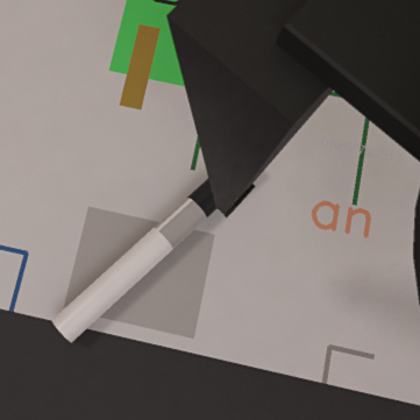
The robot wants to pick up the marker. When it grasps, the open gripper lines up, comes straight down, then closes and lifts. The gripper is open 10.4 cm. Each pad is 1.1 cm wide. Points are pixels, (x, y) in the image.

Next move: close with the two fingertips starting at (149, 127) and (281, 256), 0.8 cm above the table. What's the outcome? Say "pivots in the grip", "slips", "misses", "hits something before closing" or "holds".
holds
